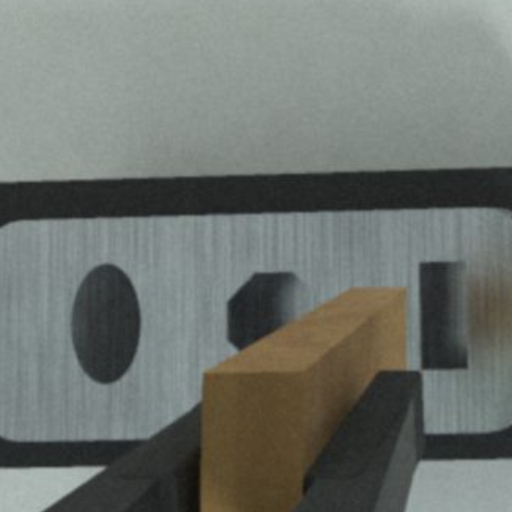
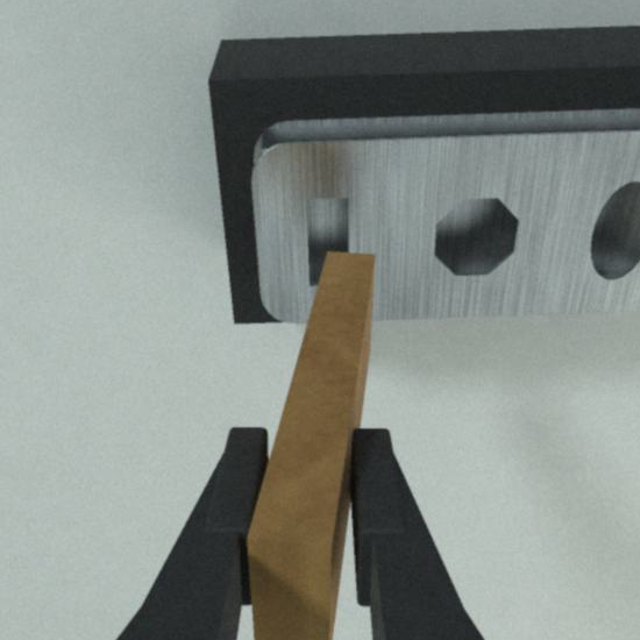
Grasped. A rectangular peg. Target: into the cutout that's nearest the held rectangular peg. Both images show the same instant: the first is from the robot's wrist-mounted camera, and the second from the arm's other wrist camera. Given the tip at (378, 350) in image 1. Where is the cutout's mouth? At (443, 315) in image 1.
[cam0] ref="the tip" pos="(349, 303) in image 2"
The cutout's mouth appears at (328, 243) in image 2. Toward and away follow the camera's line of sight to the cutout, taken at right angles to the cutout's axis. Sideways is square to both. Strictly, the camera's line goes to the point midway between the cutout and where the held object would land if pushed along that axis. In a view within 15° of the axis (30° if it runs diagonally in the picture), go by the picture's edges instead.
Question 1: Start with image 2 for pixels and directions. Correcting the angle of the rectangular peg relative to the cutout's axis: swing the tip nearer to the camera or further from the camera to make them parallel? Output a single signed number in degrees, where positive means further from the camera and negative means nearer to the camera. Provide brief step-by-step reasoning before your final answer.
Tip at (349, 303)
50 mm back along its center line: (327, 418)
If it were straight, that would be at (366, 426)
The difference has a component of 10.5 px nearer to the camera
At about 3.95 px/mm, that's 10.5 / 3.95 = 2.7 mm
Its rear end leans asin(2.7 / 50) = 3° that way, so its tip points further from the camera
So: -3

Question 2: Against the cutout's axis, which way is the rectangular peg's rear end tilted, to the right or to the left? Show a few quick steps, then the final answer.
Tip at (349, 303)
50 mm back along its center line: (327, 418)
If it were straight, that would be at (366, 426)
The difference has a component of 37.7 px to the left
At about 5.02 px/mm, that's 37.7 / 5.02 = 7.5 mm
Its rear end leans asin(7.5 / 50) = 9° that way, so its tip points to the right
So: Left

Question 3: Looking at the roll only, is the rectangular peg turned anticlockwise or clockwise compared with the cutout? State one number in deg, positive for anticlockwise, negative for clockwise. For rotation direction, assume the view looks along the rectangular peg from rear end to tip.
-2

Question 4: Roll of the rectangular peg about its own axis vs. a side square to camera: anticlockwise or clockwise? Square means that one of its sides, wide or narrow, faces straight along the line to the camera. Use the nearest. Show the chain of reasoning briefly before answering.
Across its tip, its midline runs from (326, 302) to (372, 304)
Square to the camera, that would run from (327, 299) to (372, 307)
So it's rolled about 8° anticlockwise
So: Anticlockwise

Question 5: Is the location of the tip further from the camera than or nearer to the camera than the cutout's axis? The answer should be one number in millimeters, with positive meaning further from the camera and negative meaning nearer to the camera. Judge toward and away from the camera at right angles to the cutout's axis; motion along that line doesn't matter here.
-2.9
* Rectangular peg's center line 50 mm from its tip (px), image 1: (332, 400)
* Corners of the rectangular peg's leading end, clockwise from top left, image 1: (351, 287), (406, 287), (405, 413), (350, 414)
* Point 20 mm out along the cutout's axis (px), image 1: (422, 323)
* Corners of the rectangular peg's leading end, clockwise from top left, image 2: (327, 251), (375, 254), (370, 351), (326, 348)
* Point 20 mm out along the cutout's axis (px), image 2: (331, 274)
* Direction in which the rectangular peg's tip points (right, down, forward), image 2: [0.12, -0.58, 0.80]
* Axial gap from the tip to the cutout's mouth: 42.7 mm
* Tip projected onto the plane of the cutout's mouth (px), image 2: (340, 233)
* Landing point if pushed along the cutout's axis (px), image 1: (429, 328)

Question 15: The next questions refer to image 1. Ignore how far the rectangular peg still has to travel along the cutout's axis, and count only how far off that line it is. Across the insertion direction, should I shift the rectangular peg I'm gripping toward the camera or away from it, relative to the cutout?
I should shift it toward the camera.

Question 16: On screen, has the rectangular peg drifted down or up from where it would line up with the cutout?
Down

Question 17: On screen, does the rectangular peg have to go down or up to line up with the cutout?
Up
